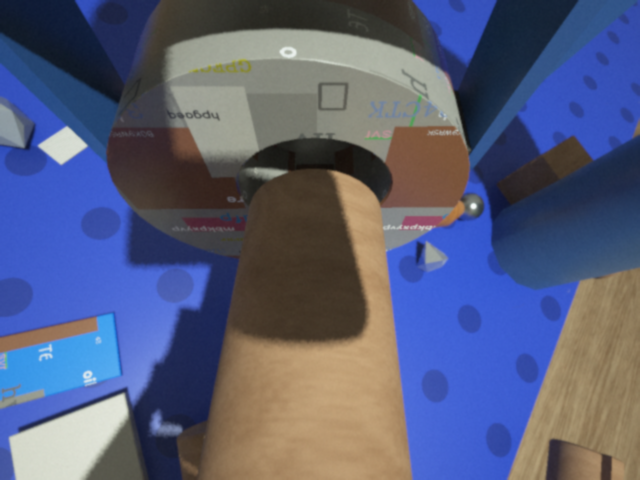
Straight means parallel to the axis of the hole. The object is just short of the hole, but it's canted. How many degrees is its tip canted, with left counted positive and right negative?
-2°
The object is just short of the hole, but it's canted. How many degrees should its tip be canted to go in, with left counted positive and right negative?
+2°
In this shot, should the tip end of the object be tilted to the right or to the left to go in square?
It should be tilted to the left.
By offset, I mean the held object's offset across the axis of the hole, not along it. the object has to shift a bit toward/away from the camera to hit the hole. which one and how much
toward, 4.1 mm
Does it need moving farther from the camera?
No.
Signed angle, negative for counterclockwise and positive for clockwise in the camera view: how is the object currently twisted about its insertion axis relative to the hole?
17°
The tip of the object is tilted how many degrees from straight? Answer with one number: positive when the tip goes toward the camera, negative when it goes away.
-12°
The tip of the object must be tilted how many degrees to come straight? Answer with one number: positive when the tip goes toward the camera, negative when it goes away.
+12°
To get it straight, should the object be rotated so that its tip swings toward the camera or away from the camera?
Toward the camera
